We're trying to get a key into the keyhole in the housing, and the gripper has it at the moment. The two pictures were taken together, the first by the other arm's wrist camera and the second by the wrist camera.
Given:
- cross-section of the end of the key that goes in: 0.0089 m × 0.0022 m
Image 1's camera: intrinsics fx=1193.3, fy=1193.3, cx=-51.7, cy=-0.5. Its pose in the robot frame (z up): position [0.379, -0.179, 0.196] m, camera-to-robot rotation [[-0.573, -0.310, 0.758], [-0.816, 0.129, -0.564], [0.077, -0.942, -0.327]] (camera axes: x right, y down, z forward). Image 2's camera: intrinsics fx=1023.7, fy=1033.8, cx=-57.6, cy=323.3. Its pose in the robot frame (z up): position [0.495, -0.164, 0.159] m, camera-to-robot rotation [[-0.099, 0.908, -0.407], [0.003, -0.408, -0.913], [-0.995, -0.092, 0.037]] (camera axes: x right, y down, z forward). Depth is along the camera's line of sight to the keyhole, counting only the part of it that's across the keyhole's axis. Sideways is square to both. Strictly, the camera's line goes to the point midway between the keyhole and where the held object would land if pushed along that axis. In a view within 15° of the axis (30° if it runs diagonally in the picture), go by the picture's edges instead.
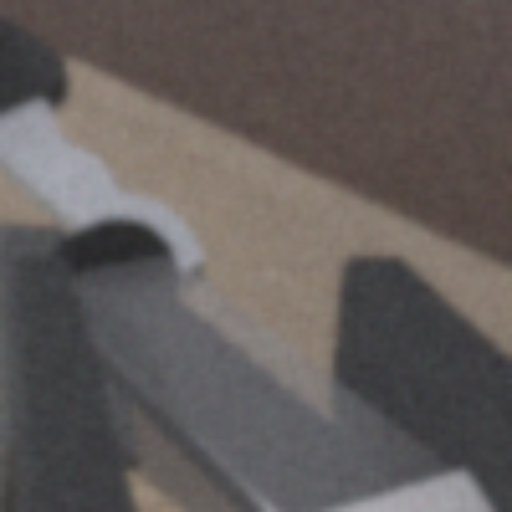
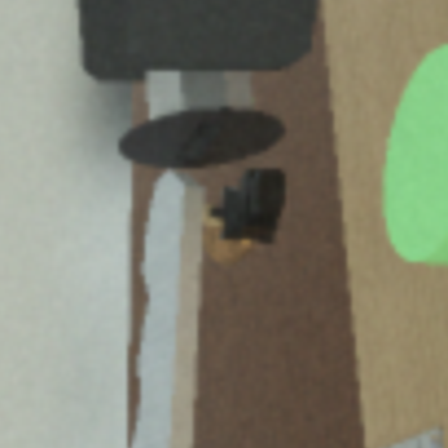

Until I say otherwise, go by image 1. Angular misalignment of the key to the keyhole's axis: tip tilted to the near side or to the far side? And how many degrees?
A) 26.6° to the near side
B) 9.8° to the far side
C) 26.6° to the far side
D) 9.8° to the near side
B

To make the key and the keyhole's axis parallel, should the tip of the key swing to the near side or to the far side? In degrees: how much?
near side, 9.8°
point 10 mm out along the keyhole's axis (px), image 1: [49, 252]
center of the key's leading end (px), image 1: [193, 276]
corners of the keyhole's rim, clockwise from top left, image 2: [199, 120], [227, 120], [200, 158], [174, 158]
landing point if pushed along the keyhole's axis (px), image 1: [196, 278]
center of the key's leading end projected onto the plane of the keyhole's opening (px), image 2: [172, 173]
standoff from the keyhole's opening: 0.4 mm
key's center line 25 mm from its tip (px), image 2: [159, 422]
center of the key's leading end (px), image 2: [173, 177]

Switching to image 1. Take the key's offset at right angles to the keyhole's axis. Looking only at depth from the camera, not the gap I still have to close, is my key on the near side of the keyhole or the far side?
It's on the far side.

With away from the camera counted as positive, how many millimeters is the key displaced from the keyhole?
6.4 mm
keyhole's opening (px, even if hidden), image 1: [104, 301]

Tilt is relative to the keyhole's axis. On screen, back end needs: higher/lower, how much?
Lower, 1.6°

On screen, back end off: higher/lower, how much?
Higher, 1.6°
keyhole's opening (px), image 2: [200, 140]

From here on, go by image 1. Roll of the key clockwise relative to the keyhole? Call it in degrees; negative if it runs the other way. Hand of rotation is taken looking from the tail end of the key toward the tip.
14.7

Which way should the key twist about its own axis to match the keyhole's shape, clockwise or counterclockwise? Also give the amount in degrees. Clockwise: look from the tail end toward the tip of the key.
counterclockwise, 14.7°
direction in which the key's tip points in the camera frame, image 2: [0.12, -0.95, 0.30]
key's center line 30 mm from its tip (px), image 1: [14, 127]
